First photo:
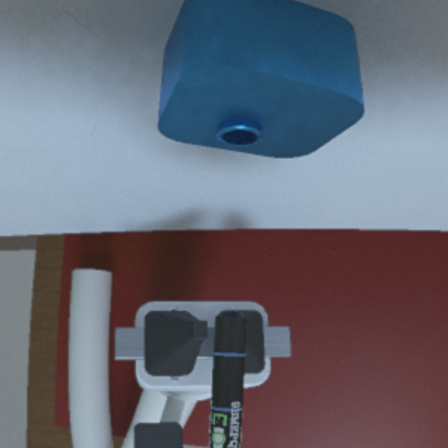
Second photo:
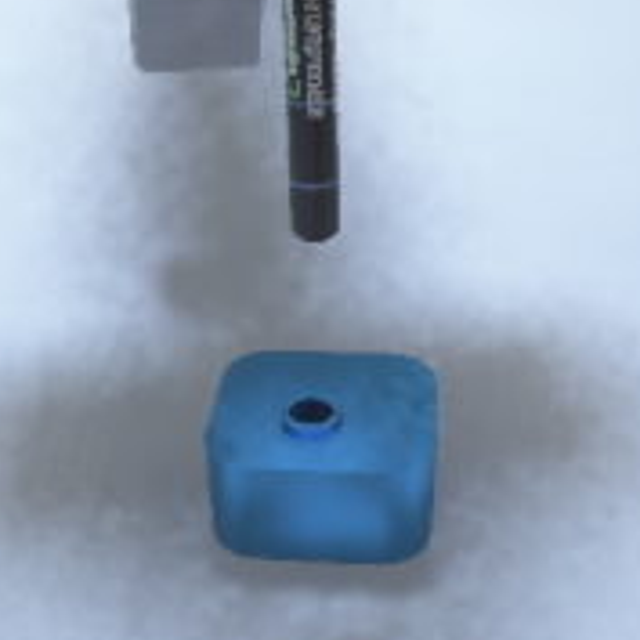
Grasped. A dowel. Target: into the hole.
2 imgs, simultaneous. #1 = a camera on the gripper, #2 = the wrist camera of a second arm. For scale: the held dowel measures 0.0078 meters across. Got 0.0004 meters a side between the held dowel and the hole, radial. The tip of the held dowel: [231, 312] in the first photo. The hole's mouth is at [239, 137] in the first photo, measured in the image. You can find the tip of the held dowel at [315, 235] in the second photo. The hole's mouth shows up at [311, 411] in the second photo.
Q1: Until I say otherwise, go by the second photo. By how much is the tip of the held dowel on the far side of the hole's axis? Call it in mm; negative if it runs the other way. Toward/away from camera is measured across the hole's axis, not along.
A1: -9.8
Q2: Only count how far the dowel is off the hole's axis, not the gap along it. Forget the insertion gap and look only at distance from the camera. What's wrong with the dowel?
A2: Too close to the camera.
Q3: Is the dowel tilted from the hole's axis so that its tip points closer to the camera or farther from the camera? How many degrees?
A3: 0 degrees
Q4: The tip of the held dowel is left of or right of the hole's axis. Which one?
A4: Right
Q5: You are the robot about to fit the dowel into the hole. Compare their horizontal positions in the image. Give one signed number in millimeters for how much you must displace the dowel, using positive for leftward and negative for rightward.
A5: +1.6 mm
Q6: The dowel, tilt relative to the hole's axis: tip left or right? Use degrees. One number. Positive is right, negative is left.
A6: 0
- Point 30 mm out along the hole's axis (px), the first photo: [236, 262]
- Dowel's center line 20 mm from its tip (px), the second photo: [312, 115]
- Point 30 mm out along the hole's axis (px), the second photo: [307, 266]
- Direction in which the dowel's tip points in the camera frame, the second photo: [0.05, 0.89, 0.46]
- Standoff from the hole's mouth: 40.5 mm
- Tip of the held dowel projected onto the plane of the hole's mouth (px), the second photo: [320, 443]
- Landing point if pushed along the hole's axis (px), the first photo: [236, 153]
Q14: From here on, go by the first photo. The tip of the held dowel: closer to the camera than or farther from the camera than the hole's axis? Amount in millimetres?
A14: 9.9 mm farther
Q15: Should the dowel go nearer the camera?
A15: Yes
